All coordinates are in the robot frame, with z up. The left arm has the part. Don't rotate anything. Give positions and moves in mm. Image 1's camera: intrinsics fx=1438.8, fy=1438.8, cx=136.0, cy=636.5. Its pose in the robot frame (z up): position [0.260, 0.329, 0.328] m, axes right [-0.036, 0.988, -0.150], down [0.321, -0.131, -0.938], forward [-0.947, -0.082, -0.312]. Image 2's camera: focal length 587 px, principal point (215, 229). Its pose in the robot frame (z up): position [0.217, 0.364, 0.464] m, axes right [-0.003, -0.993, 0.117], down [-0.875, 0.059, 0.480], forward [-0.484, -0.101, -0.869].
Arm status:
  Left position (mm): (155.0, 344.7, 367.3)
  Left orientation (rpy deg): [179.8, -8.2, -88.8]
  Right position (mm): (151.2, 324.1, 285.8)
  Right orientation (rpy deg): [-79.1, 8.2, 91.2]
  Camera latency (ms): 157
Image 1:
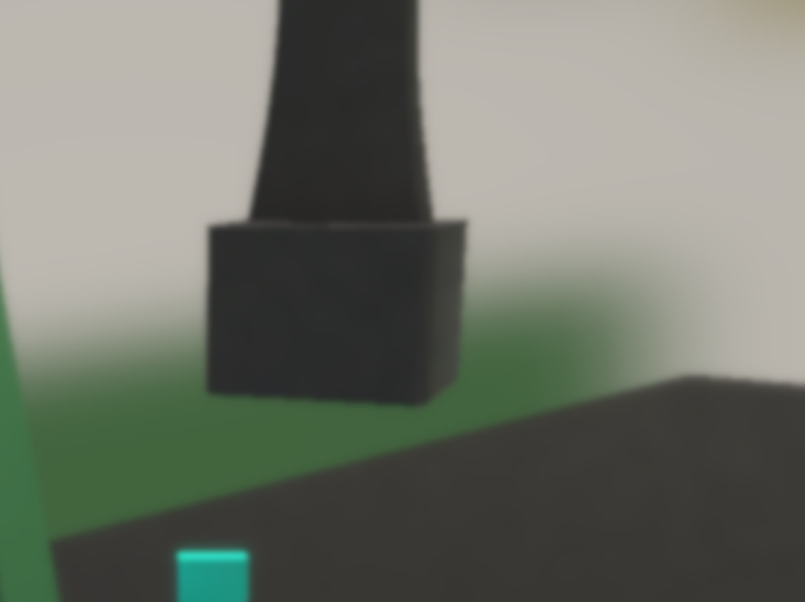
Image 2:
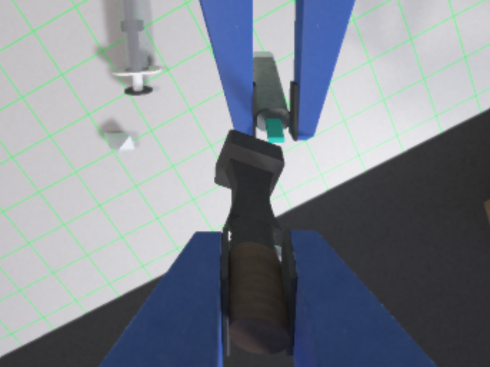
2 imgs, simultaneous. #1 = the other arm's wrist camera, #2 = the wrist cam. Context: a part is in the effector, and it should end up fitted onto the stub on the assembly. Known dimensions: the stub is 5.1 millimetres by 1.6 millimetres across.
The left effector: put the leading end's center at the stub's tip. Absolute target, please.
(155.3, 334.3, 356.2)
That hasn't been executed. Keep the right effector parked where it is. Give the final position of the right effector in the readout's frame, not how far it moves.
(151.2, 324.1, 285.8)
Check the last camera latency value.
157 ms
